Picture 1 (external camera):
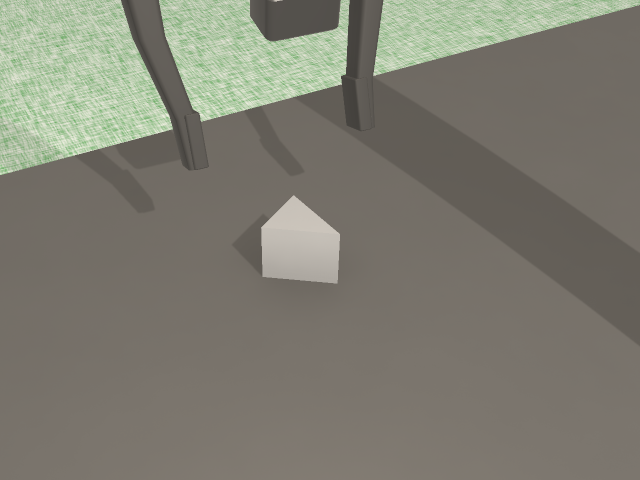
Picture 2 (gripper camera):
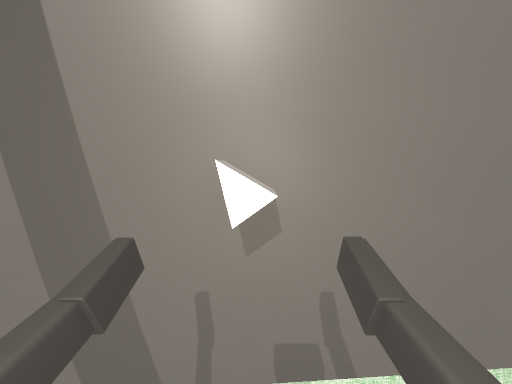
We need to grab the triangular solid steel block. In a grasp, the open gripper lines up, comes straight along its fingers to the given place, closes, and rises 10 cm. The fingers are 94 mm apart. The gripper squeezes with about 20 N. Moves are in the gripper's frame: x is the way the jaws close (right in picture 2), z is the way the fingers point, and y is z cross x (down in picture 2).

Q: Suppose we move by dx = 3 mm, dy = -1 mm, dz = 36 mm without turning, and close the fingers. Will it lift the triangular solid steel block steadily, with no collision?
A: No
